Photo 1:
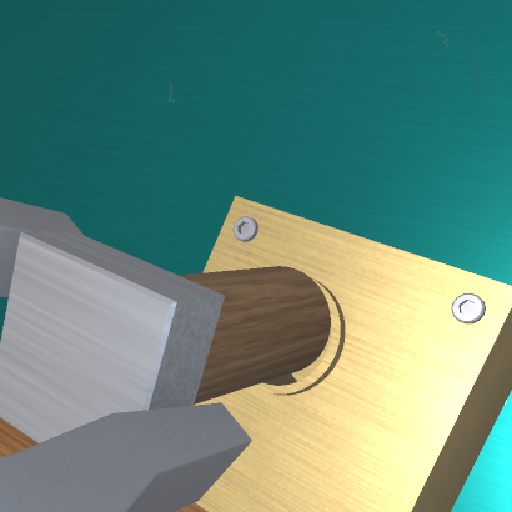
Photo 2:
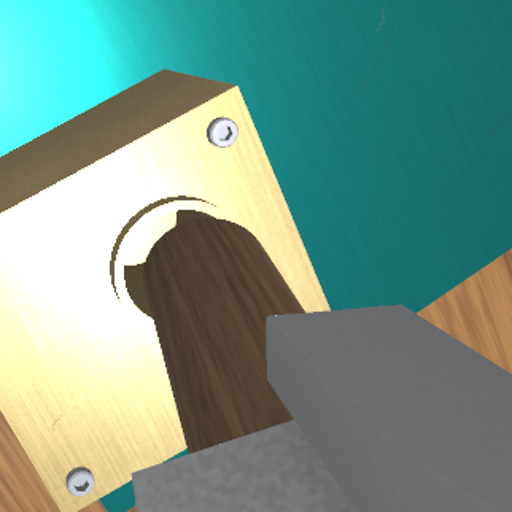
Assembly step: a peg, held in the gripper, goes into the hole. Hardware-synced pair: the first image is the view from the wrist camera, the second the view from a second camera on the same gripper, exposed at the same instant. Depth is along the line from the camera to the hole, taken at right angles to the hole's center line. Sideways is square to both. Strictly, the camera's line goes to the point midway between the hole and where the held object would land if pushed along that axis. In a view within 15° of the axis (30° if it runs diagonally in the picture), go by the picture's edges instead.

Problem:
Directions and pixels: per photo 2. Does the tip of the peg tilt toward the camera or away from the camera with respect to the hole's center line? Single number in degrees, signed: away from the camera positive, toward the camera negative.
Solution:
3

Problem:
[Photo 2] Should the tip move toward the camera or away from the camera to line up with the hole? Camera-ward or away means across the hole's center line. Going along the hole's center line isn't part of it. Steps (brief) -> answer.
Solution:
Photo 2: tip at (204, 273), hole at (181, 267)
Photo 1: tip at (279, 320), hole at (279, 332)
Let g be the gap along the axis, d the offset away from photo 2's camera, and s the offset downward in photo 2
s ≈ -1.8 mm
In photo 2 it looks 3.1 mm out along the axis: 0.54 g + 0.84 d + 0.01 s = 3.1
In photo 1 it looks 0.7 mm out along the axis: 0.43 g - 0.87 d - 0.23 s = 0.7
Solving: g = 3.6 mm, d = 1.4 mm
Final answer: Toward

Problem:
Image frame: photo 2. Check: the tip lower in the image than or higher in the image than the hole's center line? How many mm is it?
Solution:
Higher, 1.8 mm
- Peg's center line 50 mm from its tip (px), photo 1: (90, 358)
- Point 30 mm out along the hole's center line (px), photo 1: (195, 305)
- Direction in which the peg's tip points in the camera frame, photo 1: [0.66, -0.12, 0.74]
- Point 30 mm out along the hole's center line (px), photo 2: (290, 368)
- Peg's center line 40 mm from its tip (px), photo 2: (302, 494)
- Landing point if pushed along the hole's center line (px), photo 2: (194, 264)
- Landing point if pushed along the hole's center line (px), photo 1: (288, 323)

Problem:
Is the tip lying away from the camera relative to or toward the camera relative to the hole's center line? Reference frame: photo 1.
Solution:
Toward
